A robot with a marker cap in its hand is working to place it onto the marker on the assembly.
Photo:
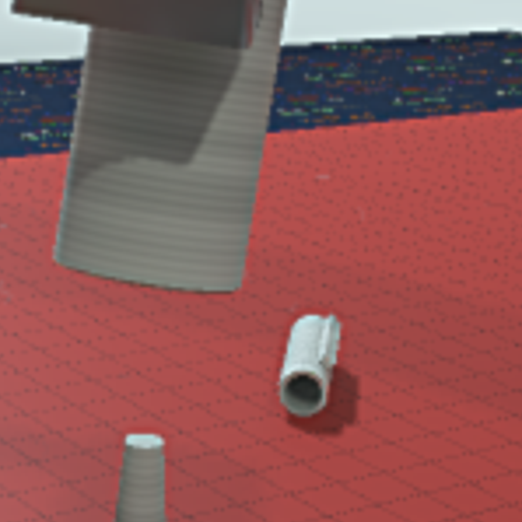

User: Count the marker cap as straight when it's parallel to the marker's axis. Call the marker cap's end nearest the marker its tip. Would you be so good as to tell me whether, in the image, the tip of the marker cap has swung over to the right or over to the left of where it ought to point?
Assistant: It has swung 6° over to the left.
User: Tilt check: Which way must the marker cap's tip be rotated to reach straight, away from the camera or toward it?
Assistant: The tip must be rotated 10° away from the camera.
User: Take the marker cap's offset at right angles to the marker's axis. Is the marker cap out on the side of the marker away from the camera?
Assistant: No
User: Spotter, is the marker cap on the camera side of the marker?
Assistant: Yes
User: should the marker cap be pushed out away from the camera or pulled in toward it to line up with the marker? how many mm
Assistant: pushed out away from the camera, 2.6 mm
